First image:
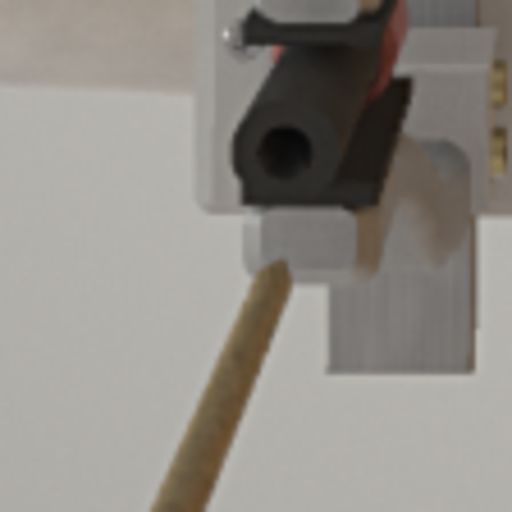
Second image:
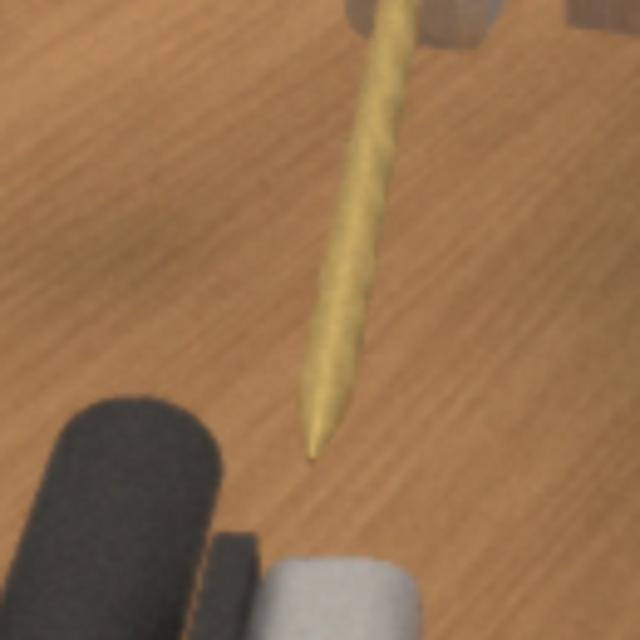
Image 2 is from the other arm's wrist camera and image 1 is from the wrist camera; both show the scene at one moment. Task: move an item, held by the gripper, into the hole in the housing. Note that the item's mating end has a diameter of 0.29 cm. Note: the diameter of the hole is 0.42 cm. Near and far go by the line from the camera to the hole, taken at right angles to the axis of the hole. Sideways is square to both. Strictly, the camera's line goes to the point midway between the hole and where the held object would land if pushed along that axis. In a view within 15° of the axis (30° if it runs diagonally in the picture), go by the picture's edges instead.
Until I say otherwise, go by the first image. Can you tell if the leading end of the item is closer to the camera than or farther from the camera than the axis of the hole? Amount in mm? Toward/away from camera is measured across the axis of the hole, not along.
7.7 mm farther
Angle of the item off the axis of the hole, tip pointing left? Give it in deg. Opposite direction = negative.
0
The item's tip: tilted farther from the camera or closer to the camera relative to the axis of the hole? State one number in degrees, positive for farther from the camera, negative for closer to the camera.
0
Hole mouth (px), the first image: (285, 152)
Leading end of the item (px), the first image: (282, 261)
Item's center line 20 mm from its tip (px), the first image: (234, 377)
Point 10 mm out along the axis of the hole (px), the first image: (262, 198)
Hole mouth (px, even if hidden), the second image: (137, 466)
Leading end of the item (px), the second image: (311, 461)
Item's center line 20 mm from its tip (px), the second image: (360, 207)
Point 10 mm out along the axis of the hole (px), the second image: (179, 327)
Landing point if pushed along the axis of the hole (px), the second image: (311, 463)
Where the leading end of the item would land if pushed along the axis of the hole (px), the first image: (283, 260)
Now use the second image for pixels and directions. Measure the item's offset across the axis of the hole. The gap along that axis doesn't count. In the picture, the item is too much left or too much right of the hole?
Too much right
